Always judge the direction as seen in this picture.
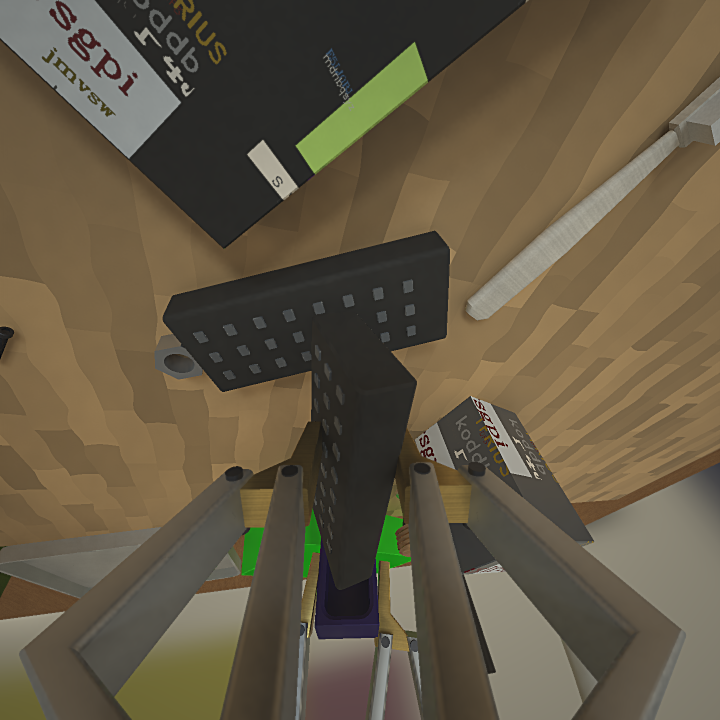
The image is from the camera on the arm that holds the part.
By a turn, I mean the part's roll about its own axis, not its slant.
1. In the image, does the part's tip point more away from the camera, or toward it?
Away
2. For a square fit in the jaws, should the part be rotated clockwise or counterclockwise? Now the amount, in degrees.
Clockwise, 21.0 deg
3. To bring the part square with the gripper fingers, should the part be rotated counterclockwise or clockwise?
Clockwise
